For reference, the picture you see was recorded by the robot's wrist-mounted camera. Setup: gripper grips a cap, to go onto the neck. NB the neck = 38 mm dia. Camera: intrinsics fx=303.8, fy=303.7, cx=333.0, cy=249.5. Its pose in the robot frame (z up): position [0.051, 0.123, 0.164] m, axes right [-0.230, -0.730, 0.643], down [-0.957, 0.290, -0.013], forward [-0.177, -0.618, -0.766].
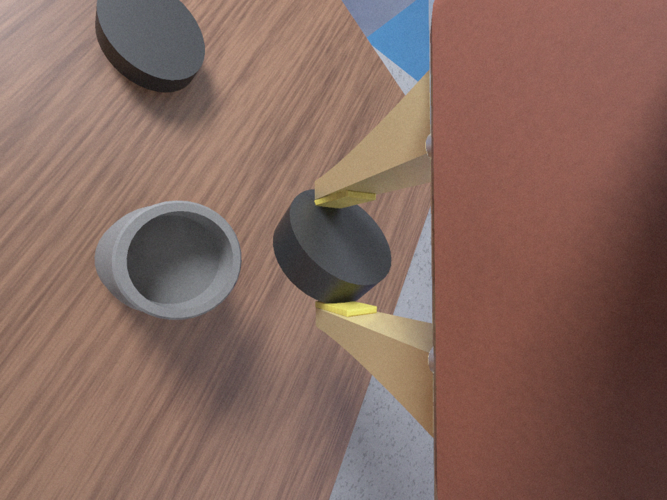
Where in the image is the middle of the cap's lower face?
(324, 255)
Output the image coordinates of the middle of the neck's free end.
(185, 260)
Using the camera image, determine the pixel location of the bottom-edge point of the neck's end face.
(183, 317)
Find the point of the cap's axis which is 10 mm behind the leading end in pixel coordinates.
(338, 239)
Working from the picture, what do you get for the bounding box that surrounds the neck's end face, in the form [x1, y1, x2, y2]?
[115, 202, 240, 317]
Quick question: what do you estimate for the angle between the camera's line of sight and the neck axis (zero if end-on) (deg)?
14 degrees
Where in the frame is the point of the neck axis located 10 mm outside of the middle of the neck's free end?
(194, 260)
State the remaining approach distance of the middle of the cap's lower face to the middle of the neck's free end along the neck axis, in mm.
Hard to tell when looking along the axis: roughly 11 to 23 mm. A look from the side would settle it.
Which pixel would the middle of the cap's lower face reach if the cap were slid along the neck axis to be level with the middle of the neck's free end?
(301, 255)
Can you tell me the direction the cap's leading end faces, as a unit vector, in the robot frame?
[-0.54, 0.15, -0.83]
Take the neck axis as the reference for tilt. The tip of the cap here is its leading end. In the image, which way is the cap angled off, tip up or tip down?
Tip down
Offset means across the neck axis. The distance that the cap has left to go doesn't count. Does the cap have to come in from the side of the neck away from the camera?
Yes
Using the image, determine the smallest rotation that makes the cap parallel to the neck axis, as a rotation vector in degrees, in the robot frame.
[-9, -33, 0]
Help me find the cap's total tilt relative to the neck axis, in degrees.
34 degrees
